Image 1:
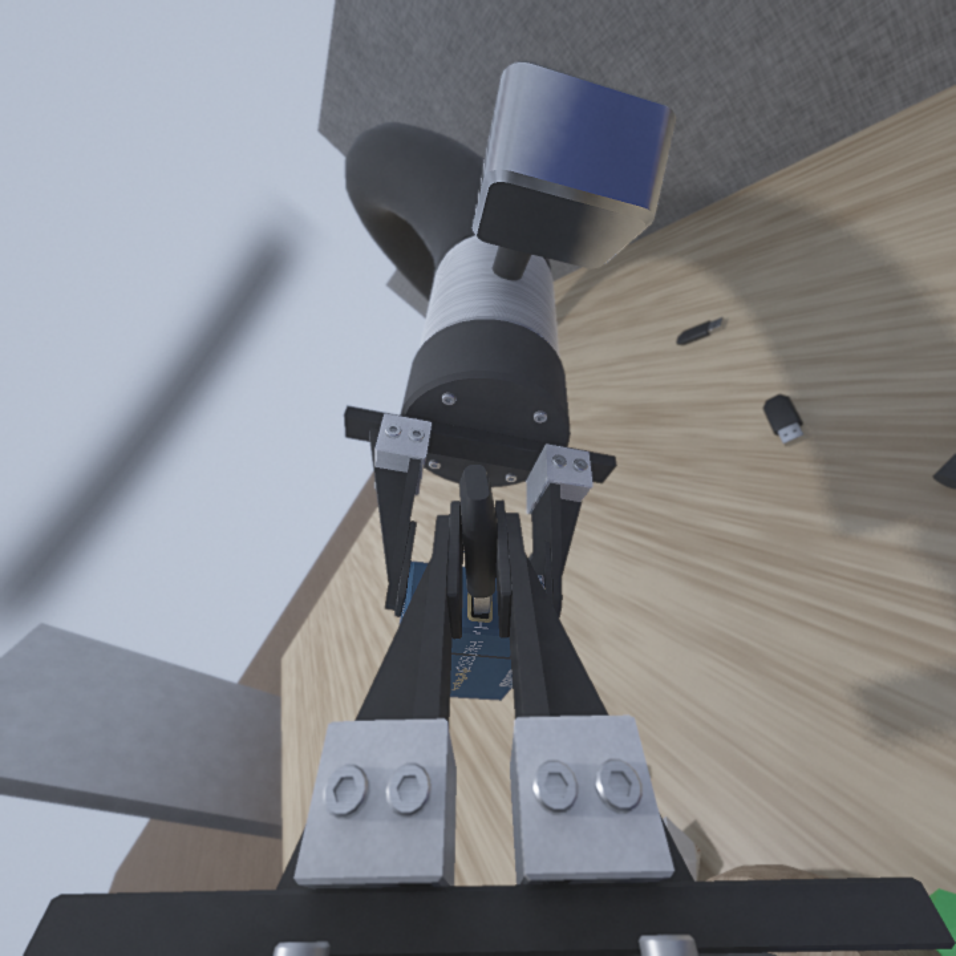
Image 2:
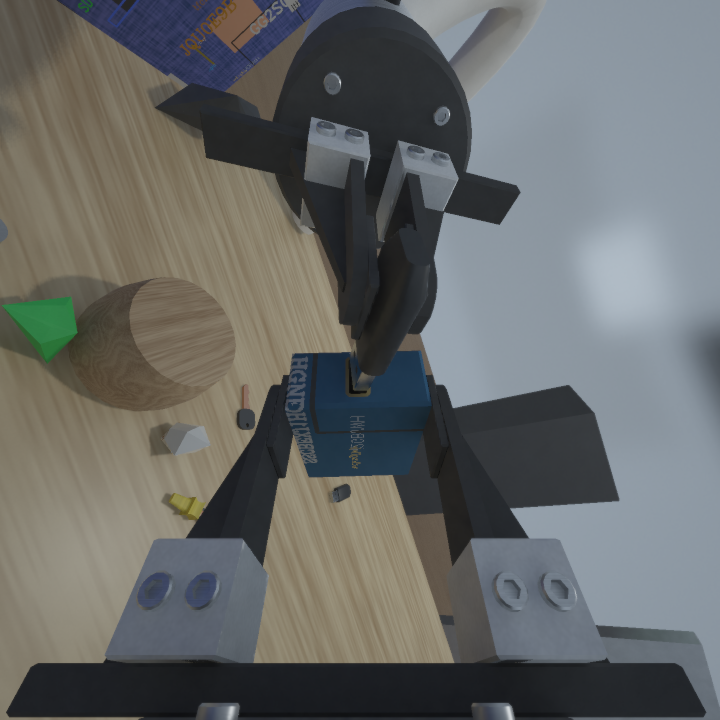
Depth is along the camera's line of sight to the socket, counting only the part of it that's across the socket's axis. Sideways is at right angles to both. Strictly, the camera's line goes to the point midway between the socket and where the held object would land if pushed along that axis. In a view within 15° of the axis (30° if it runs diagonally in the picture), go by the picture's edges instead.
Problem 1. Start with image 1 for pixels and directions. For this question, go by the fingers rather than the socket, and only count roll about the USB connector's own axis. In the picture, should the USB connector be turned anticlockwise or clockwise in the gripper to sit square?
clockwise
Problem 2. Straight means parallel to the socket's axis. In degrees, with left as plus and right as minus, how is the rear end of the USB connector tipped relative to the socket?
+14°
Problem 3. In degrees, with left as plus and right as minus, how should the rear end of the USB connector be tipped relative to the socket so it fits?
-14°
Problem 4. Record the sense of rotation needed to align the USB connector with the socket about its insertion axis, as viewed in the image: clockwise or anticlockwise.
clockwise
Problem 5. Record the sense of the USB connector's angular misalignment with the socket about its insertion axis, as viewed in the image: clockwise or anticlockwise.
anticlockwise
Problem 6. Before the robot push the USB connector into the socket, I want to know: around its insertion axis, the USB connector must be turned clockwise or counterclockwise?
Clockwise
